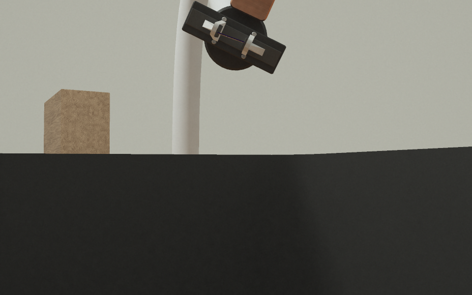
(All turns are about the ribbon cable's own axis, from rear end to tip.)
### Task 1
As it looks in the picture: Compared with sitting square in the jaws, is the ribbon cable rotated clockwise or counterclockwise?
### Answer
Counterclockwise
